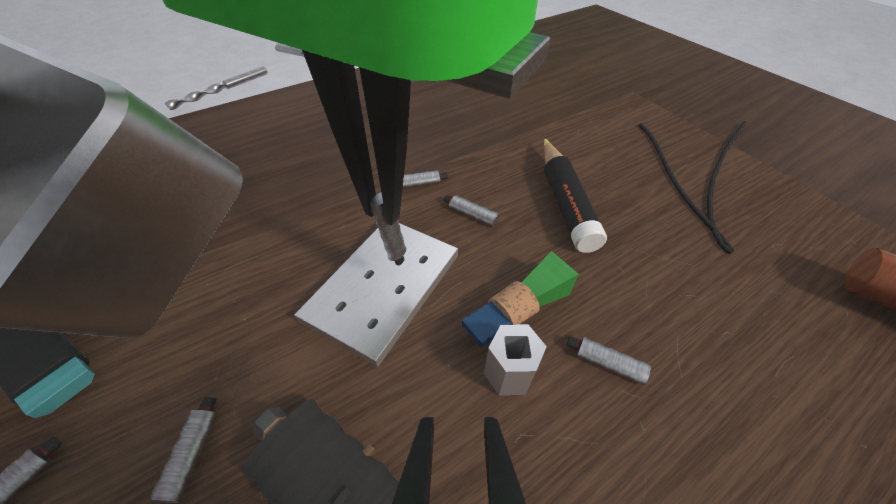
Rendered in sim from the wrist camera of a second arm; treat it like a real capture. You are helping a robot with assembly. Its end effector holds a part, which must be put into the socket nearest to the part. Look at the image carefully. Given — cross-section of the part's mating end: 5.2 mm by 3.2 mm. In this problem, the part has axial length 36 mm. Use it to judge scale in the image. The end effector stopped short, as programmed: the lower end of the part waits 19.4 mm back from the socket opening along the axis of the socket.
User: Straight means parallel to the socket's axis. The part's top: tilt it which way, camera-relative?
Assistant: Toward the camera.
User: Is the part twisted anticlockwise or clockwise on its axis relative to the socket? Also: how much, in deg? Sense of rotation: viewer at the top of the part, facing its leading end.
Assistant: Unclear from this view: probably between 24° clockwise and 4° anticlockwise. I'd look again from closer, or from another side.
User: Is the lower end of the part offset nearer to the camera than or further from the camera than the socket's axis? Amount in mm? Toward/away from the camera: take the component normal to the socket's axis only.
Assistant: Further, 1.7 mm
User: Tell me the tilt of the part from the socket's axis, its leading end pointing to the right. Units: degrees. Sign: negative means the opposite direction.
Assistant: +7
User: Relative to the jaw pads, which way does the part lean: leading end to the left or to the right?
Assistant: Right
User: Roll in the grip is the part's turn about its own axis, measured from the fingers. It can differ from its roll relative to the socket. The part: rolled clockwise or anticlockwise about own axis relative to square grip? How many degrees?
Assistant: Unclear from this view: probably between 11° clockwise and 17° anticlockwise. I'd look again from closer, or from another side.
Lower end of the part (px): (400, 261)
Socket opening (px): (399, 289)
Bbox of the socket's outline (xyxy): [394, 284, 404, 294]
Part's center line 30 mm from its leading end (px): (383, 210)
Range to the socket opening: 19.4 cm
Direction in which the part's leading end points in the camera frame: [0.12, 0.71, 0.70]
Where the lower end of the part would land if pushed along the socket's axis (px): (403, 286)
